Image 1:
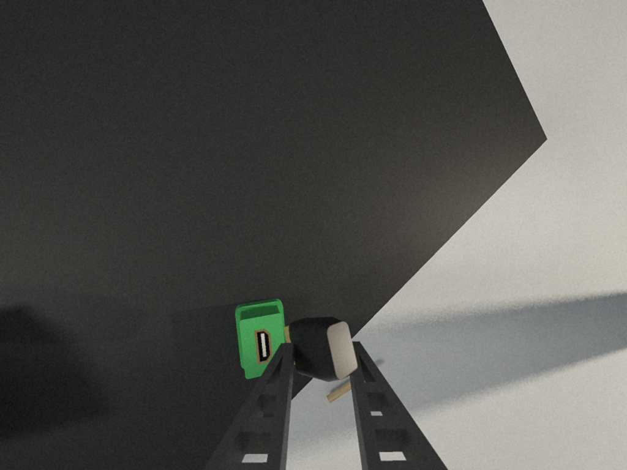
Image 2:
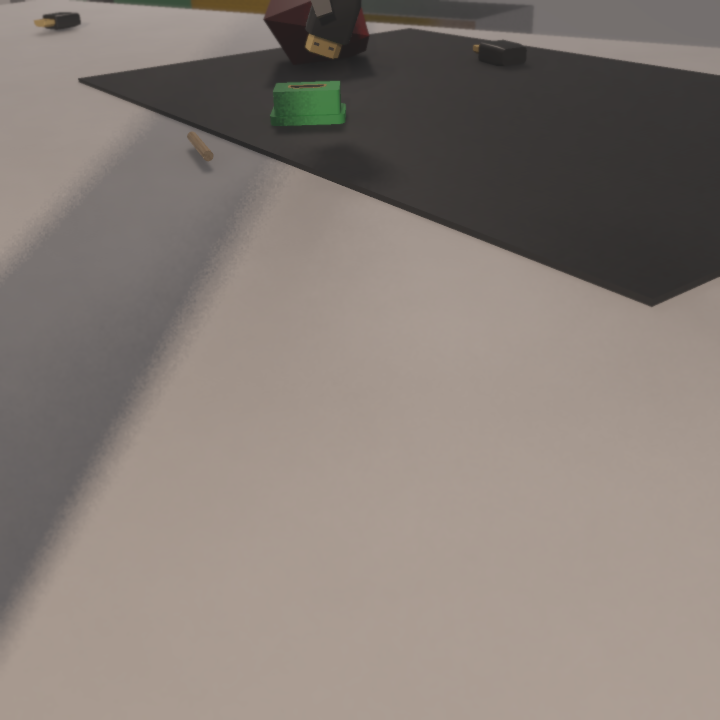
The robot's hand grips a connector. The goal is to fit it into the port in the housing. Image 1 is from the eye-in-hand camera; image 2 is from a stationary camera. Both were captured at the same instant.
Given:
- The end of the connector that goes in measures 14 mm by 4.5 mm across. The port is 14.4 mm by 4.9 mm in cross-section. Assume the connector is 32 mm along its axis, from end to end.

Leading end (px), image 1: [291, 343]
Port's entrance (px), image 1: [263, 346]
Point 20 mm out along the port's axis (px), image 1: [268, 373]
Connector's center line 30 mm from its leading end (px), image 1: [339, 348]
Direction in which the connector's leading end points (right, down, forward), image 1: [-0.56, 0.28, 0.78]
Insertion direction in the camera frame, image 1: [-0.27, -0.11, 0.96]
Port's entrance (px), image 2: [307, 86]
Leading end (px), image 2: [321, 52]
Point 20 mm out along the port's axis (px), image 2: [304, 37]
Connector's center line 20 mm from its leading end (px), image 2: [335, 8]
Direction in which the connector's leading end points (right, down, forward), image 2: [-0.31, 0.59, 0.74]
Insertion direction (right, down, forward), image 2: [0.03, 0.87, 0.49]
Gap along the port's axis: 15.5 mm
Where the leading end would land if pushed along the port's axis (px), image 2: [323, 90]
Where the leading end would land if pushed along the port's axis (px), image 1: [285, 325]
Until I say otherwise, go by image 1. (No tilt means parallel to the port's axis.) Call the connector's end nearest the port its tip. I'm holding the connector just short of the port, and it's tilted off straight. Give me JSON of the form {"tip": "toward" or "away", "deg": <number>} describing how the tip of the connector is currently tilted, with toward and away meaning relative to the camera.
{"tip": "away", "deg": 18}
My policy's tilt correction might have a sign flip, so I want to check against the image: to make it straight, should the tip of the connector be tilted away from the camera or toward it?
The tip should be tilted toward the camera.
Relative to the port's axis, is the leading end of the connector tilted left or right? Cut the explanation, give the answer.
Left
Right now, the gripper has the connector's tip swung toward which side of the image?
Left
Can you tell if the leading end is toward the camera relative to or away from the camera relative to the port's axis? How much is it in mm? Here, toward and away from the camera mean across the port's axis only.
Toward, 6.0 mm
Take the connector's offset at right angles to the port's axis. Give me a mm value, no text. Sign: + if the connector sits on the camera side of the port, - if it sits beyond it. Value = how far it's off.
6.0
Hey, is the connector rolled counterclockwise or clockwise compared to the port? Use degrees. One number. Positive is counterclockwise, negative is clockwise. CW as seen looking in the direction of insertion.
0
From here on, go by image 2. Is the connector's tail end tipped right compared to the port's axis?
Yes
